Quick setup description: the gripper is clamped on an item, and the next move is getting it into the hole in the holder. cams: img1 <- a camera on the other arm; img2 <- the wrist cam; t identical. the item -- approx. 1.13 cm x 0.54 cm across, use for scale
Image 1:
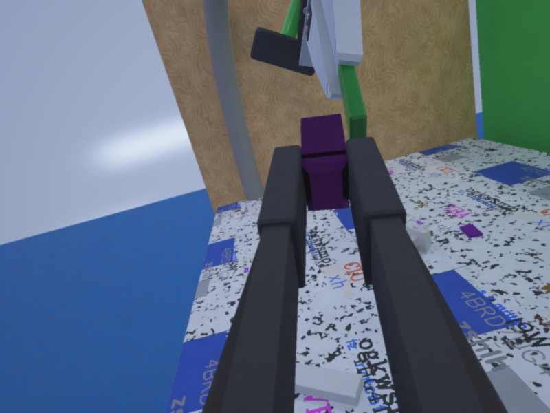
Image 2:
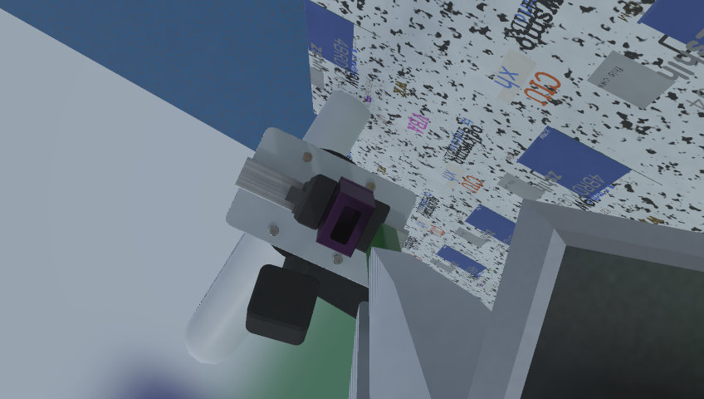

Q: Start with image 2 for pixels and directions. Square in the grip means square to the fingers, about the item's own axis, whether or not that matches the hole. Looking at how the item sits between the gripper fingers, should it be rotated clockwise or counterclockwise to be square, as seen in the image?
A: Counterclockwise

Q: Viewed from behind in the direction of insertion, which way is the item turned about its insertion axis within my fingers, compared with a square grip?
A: Clockwise

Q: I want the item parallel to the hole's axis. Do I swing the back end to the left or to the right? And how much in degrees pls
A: 0.0°

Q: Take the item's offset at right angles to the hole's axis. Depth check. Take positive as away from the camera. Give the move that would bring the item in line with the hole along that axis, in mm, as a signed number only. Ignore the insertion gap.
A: -5

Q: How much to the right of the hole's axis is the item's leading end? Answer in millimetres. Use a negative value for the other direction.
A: 11

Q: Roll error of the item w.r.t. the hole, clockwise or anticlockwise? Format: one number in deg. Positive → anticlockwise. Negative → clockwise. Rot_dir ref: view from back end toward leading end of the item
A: -0.1
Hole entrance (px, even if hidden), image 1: [322, 139]
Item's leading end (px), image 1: [358, 132]
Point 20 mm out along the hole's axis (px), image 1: [319, 106]
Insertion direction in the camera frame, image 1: [-0.04, 0.73, -0.68]
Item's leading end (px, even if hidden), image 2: [381, 241]
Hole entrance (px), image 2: [345, 225]
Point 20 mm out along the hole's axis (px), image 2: [345, 246]
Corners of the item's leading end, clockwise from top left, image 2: [382, 224], [394, 230], [379, 257], [368, 252]
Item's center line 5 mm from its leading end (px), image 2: [381, 246]
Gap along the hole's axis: 3 mm
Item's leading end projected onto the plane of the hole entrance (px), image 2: [380, 238]
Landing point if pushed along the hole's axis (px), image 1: [359, 137]
